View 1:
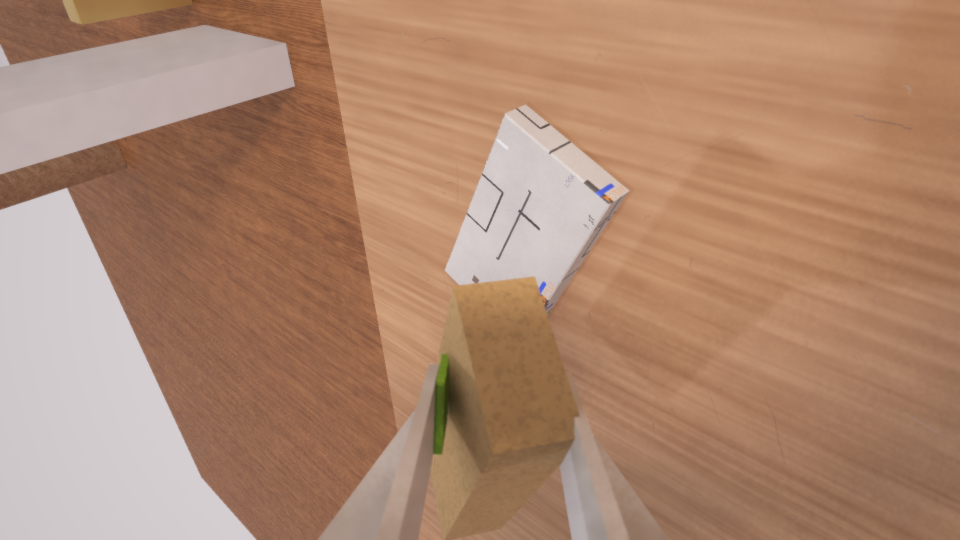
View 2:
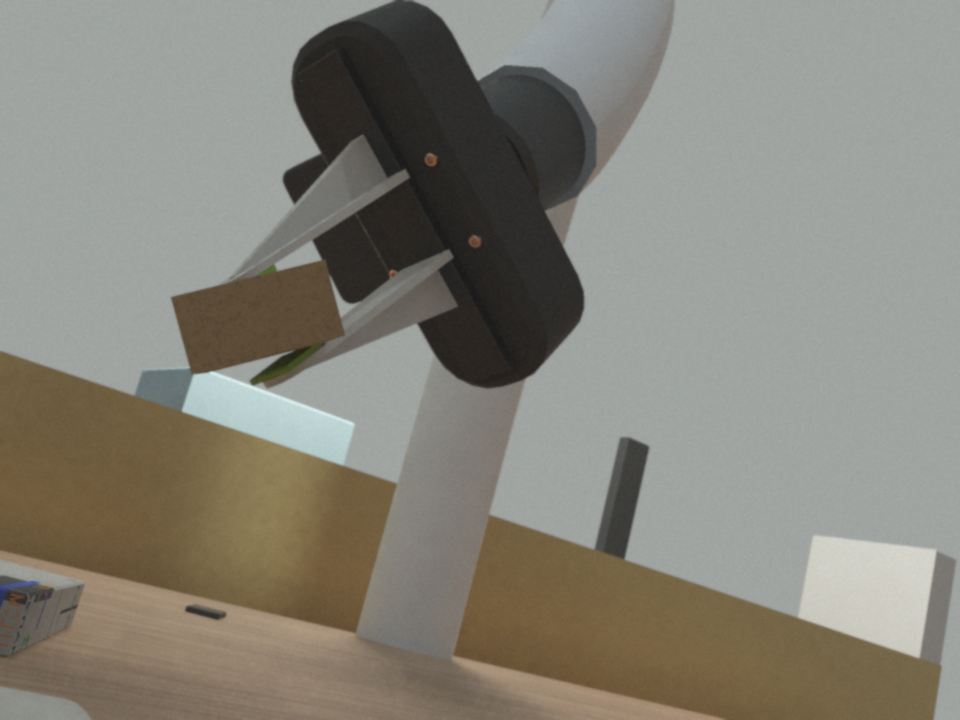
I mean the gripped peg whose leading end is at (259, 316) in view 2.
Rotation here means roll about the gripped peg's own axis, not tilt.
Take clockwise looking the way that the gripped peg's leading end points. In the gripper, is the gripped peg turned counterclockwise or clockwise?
Counterclockwise
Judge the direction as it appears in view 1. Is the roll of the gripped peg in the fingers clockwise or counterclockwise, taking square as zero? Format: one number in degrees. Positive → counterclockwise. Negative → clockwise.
16
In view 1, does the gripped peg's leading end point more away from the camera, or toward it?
Away
